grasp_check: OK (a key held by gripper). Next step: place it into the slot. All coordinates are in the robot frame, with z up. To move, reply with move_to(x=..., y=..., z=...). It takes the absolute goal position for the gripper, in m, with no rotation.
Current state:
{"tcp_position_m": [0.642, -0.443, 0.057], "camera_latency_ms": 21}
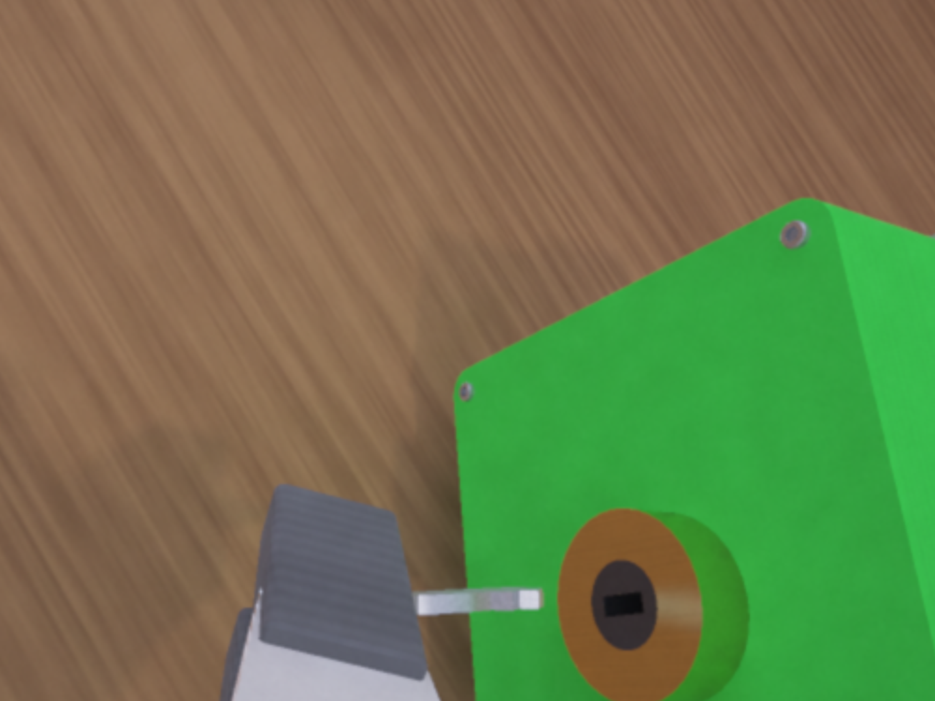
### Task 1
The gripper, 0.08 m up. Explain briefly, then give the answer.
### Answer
Now at [0.642, -0.443, 0.057]
Move by [0.000, 0.000, 0.080]
x: 0.642 + 0.000 = 0.642
y: -0.443 + 0.000 = -0.443
z: 0.057 + 0.080 = 0.137
Final answer: move_to(x=0.642, y=-0.443, z=0.137)
